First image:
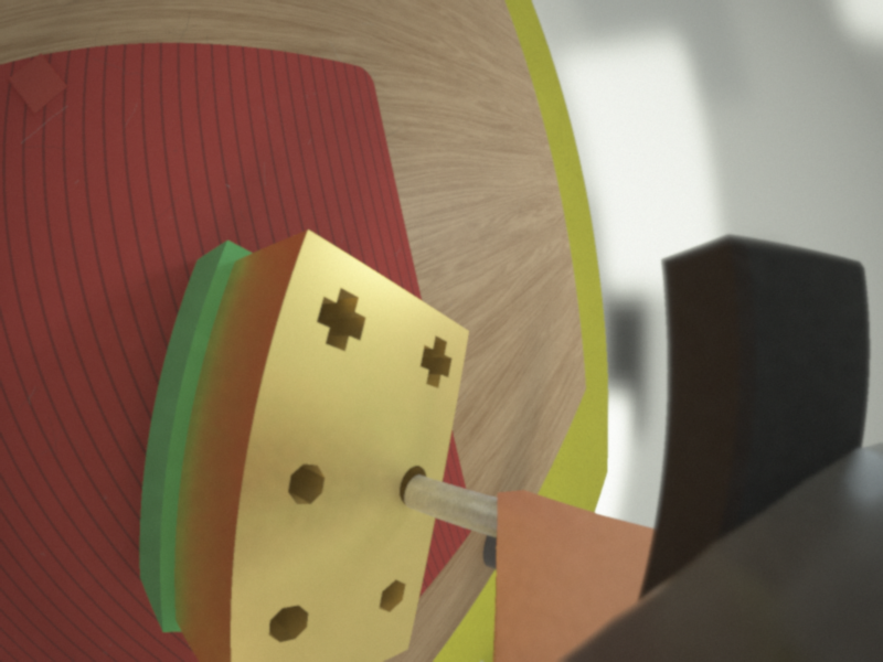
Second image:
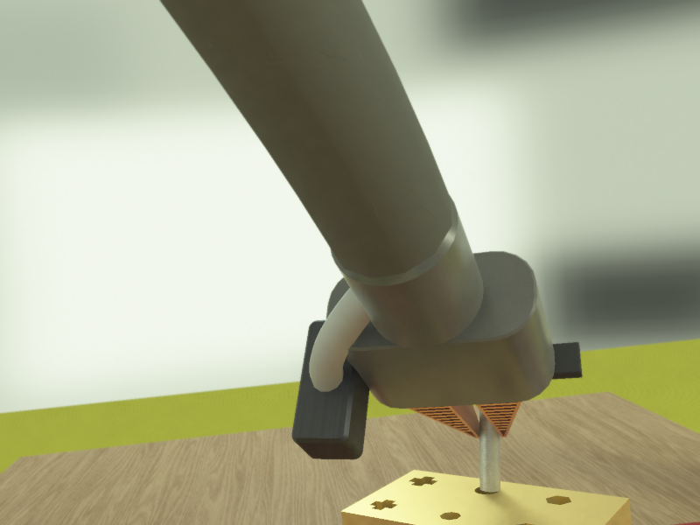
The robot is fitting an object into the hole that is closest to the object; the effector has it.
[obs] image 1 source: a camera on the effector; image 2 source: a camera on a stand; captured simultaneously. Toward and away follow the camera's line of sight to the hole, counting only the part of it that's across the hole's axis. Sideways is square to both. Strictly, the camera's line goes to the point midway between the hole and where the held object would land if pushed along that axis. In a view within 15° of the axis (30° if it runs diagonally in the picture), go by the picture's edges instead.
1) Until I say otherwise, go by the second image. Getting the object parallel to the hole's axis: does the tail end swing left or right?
Left
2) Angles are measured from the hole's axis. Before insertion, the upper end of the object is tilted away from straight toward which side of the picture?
Right
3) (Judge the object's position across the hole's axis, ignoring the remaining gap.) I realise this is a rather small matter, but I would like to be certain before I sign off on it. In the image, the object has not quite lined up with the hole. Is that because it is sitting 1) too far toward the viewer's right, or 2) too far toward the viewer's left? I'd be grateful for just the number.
1
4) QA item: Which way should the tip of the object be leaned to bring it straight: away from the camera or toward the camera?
The tip should be leaned 3.2° away from the camera.
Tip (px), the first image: [415, 491]
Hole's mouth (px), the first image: [413, 485]
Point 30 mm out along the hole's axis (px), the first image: [503, 510]
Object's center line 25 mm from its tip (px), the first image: [490, 515]
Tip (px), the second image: [490, 489]
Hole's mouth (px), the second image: [486, 490]
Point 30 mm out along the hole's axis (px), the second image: [482, 433]
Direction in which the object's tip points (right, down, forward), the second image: [0.01, 1.00, 0.00]
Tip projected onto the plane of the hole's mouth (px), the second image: [490, 490]
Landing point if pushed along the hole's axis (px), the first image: [413, 491]
